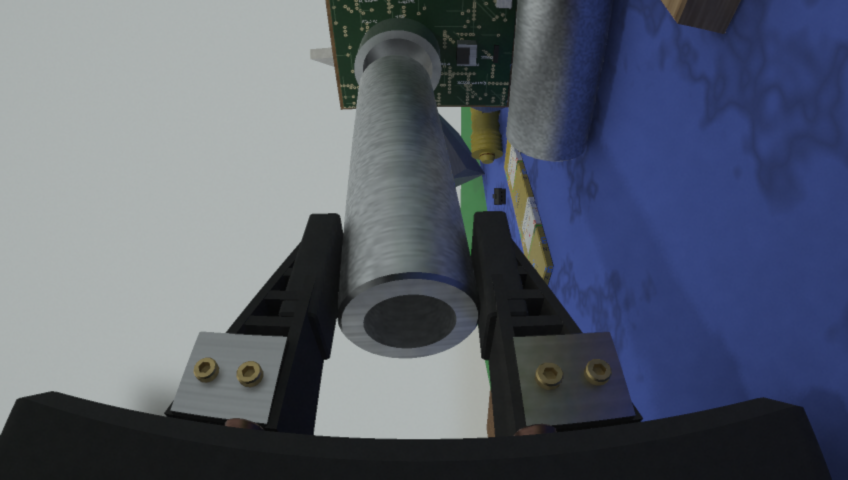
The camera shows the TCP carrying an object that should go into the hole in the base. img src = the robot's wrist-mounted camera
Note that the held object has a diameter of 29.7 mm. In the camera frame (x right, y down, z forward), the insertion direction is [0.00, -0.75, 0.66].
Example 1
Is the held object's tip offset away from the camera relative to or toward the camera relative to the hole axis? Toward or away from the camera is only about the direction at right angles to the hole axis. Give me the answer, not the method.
away
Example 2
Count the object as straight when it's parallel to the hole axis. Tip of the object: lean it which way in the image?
Right
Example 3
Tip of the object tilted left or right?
Left
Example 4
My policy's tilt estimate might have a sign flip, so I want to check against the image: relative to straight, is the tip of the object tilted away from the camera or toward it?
The tip is tilted away from the camera.
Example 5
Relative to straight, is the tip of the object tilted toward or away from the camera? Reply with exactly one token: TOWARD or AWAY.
AWAY
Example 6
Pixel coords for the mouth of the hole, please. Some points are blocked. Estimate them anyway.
(397, 70)
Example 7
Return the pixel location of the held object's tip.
(395, 88)
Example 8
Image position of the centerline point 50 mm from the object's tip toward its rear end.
(398, 152)
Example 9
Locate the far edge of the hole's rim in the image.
(394, 99)
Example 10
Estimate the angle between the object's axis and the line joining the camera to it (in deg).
23.7 degrees
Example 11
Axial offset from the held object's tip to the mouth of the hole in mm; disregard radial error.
13.2 mm
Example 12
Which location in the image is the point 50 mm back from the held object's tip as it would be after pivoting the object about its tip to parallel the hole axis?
(387, 163)
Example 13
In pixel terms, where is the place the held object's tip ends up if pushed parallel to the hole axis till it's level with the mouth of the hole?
(396, 74)
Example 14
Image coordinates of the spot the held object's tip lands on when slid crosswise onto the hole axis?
(395, 84)
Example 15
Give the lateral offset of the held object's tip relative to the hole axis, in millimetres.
2.0 mm
